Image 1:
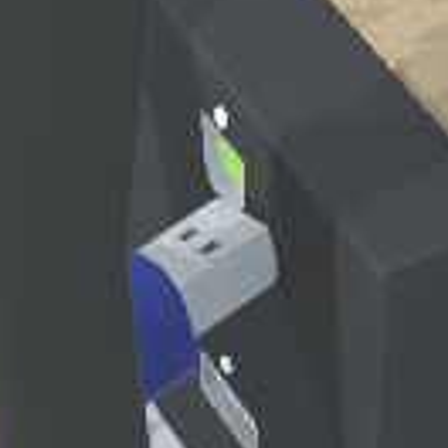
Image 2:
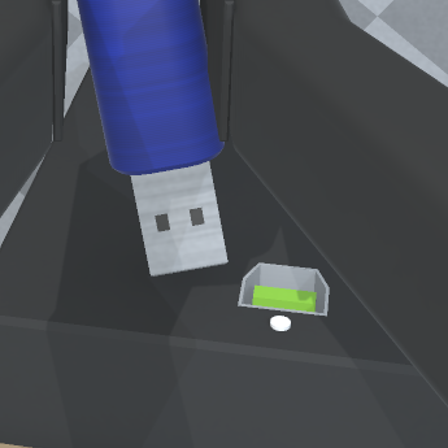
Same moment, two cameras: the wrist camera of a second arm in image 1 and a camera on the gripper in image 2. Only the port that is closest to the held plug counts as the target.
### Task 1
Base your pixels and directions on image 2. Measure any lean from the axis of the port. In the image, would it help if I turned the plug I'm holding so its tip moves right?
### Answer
No
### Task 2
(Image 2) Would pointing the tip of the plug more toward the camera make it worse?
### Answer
Yes
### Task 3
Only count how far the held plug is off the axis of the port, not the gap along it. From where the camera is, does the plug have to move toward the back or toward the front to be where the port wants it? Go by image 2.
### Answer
front
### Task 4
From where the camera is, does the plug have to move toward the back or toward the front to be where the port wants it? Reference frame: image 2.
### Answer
front
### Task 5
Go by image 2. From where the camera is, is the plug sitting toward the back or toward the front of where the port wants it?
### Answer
back
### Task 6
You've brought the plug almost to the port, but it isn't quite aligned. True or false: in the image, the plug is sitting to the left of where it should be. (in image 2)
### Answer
True
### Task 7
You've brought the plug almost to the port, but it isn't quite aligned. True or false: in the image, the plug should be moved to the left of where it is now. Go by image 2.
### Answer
False
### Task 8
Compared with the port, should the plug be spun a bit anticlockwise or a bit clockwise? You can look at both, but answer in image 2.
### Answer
clockwise
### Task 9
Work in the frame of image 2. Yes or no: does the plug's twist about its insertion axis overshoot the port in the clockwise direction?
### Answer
No
